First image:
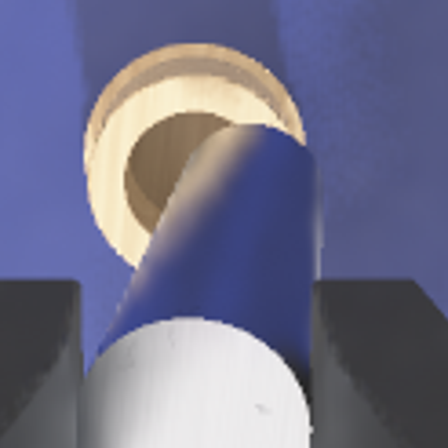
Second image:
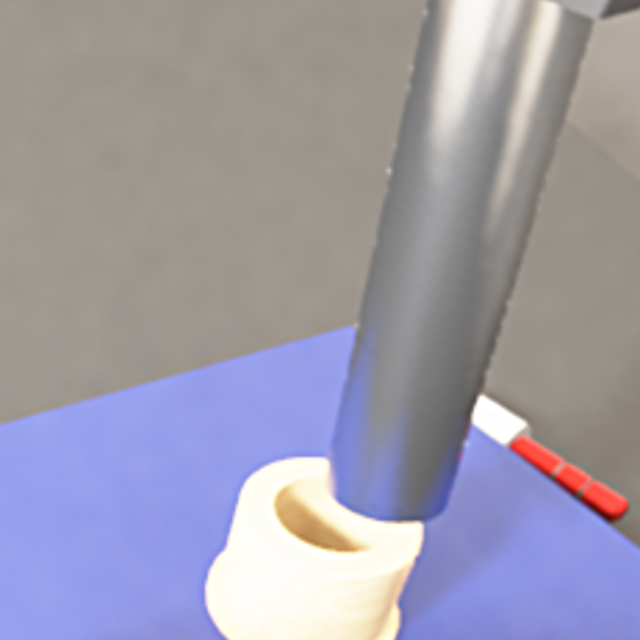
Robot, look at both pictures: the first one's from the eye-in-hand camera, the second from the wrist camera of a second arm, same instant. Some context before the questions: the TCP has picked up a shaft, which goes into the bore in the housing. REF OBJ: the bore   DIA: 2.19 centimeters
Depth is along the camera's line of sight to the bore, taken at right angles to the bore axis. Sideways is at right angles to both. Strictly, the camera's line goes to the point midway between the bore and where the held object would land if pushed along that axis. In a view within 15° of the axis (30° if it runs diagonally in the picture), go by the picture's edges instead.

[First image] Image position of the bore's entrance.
(194, 181)
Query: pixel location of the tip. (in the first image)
(251, 194)
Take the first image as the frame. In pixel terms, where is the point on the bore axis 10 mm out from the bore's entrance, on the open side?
(194, 194)
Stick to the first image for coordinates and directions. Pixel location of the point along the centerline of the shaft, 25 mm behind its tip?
(241, 236)
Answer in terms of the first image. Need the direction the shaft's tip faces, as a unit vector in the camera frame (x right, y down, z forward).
[0.09, -0.16, 0.98]
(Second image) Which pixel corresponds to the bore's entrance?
(331, 514)
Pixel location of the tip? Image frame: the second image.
(385, 488)
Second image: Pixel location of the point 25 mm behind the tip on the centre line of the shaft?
(417, 365)
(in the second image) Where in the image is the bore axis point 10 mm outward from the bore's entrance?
(344, 473)
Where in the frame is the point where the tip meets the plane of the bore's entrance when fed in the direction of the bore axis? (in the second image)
(366, 539)
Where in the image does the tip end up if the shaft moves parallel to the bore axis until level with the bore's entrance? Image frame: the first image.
(249, 177)
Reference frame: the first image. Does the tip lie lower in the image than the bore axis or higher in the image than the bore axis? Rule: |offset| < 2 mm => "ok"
ok
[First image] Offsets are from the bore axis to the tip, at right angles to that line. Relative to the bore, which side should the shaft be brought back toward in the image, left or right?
Left
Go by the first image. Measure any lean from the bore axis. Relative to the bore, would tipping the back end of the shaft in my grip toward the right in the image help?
Yes
